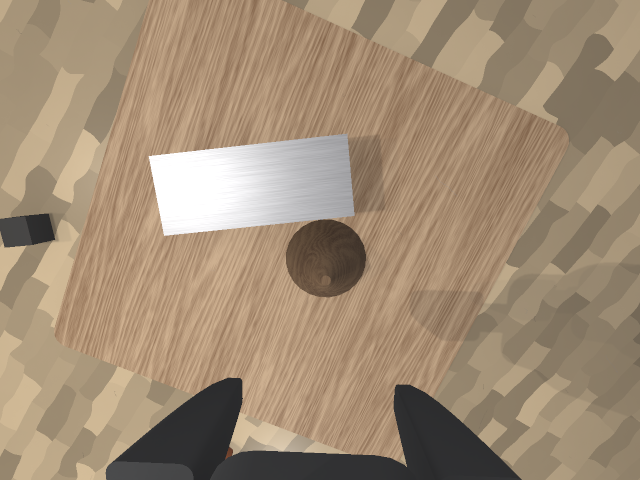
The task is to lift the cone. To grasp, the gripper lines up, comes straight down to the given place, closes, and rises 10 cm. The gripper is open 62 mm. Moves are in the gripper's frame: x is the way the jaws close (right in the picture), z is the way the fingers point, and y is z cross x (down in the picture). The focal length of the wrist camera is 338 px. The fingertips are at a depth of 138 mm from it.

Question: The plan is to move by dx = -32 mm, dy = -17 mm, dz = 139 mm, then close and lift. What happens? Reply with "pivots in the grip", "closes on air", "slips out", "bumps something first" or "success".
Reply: bumps something first

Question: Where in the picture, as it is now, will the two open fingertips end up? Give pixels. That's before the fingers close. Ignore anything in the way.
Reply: (243, 262) and (320, 265)

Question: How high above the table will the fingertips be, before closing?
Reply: 48 mm
